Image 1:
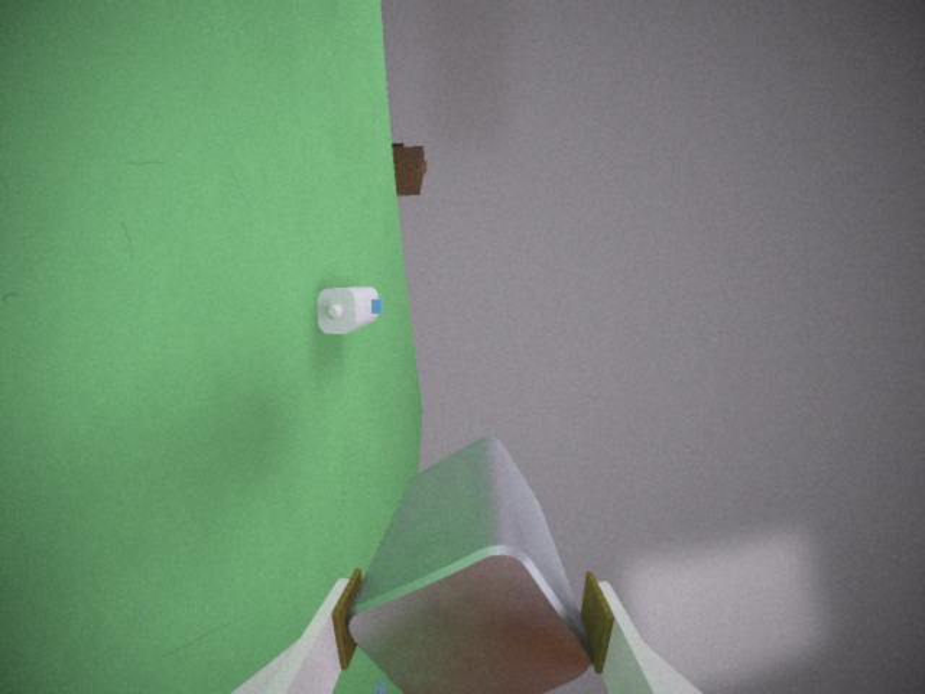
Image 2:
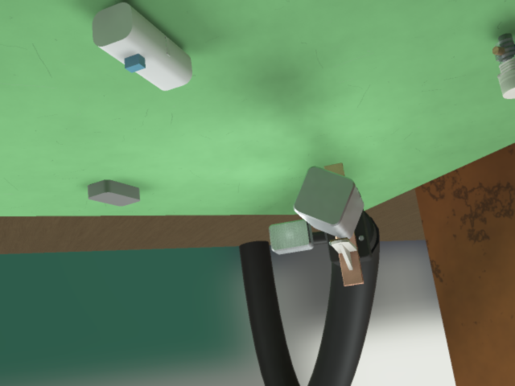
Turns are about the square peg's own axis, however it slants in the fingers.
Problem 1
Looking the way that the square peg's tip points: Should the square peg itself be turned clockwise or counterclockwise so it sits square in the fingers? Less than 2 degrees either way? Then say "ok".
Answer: clockwise

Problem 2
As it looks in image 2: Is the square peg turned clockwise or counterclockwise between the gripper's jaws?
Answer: clockwise
